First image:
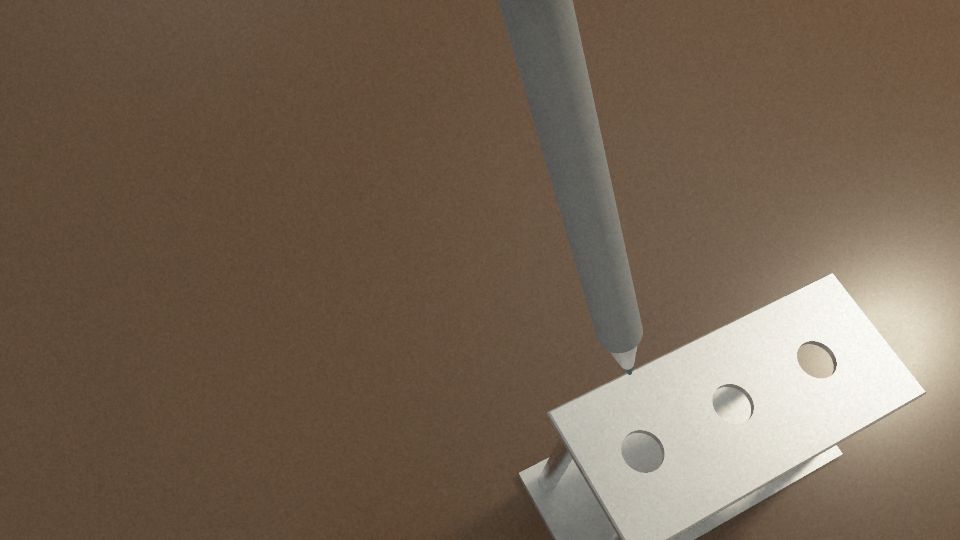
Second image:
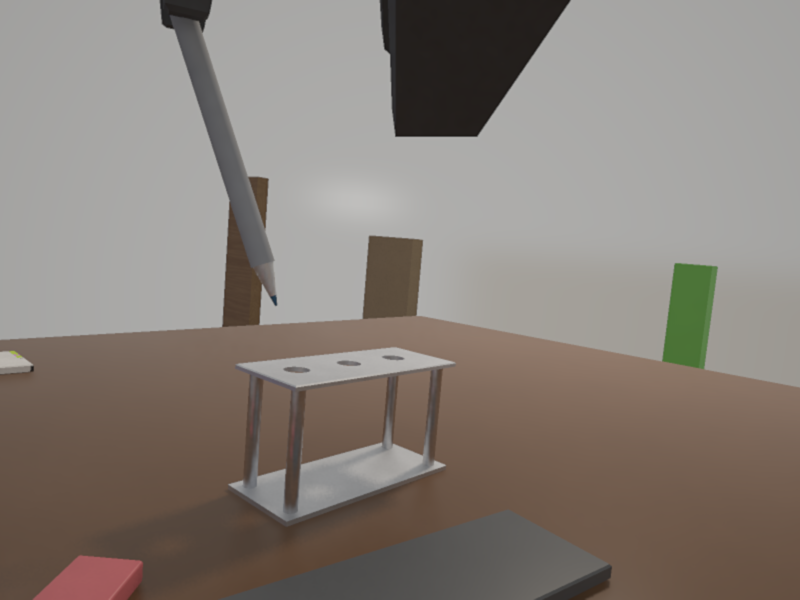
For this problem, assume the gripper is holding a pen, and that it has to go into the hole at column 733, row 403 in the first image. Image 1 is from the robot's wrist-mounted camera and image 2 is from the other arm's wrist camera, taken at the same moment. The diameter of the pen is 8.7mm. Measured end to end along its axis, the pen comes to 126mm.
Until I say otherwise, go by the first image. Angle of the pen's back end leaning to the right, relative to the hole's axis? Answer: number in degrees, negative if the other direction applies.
-20
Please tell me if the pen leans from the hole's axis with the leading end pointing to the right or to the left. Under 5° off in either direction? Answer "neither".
right
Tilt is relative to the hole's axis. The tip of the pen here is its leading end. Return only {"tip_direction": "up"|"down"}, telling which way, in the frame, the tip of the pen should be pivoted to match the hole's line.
{"tip_direction": "up"}
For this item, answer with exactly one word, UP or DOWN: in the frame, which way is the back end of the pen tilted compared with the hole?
UP
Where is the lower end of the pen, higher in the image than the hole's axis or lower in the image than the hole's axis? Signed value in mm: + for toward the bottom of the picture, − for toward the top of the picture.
3.1
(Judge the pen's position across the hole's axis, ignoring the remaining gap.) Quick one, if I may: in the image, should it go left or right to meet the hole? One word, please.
right
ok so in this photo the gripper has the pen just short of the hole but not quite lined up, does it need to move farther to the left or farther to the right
farther to the right
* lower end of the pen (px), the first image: (629, 373)
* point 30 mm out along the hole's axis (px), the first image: (784, 348)
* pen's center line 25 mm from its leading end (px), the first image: (612, 306)
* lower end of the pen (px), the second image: (276, 305)
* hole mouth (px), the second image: (348, 363)
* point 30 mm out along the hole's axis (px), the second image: (354, 286)
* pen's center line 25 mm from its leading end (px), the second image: (255, 239)
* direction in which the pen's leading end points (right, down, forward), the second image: [0.28, 0.95, 0.10]
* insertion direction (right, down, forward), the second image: [-0.08, 0.99, 0.09]
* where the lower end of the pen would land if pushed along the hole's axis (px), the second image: (272, 363)
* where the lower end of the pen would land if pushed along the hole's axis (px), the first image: (606, 411)
